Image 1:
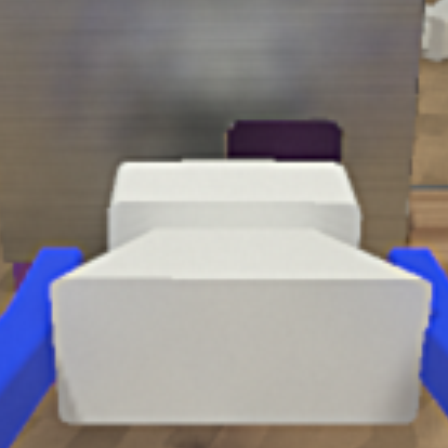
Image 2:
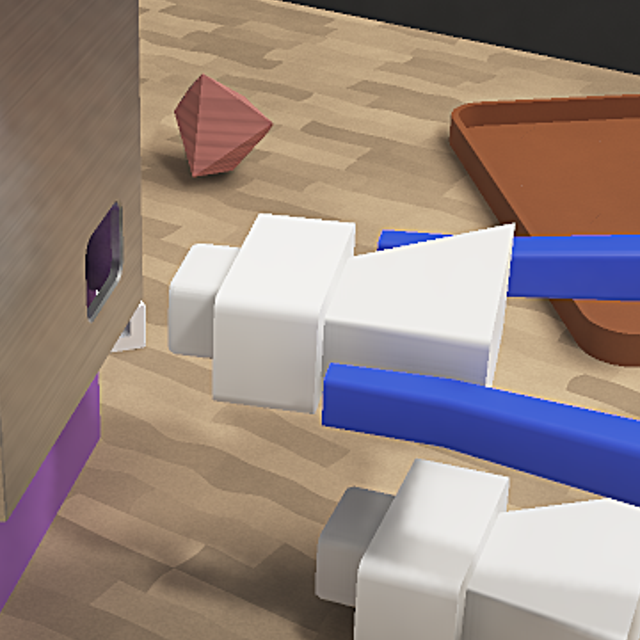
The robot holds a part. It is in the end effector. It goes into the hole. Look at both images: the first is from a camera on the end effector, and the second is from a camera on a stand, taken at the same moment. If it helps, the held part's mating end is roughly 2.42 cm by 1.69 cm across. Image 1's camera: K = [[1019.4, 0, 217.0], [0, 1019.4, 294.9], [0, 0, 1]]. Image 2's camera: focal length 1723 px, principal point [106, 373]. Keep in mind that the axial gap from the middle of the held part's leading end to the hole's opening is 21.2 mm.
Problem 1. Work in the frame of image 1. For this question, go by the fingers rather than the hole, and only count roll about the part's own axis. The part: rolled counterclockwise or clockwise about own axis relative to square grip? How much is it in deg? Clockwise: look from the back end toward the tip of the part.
Clockwise, 1°

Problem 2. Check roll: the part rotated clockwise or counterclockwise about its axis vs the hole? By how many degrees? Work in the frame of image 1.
Clockwise, 1°

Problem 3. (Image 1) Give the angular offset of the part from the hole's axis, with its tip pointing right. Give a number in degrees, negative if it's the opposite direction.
-1

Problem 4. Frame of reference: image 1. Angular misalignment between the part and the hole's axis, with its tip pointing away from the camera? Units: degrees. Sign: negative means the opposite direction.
-1

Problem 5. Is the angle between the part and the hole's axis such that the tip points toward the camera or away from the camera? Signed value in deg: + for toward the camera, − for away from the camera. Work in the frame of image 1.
1
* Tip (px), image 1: [229, 196]
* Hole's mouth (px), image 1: [284, 163]
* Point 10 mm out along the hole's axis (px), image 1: [286, 177]
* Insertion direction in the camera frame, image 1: [0.00, -0.45, 0.89]
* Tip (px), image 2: [181, 297]
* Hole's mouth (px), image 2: [105, 260]
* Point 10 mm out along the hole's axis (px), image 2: [148, 265]
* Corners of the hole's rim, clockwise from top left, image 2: [121, 195], [123, 273], [88, 326], [85, 246]
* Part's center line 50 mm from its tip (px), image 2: [416, 325]
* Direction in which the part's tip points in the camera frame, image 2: [-0.96, -0.13, 0.25]
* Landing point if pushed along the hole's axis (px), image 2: [87, 286]
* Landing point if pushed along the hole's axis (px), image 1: [228, 163]
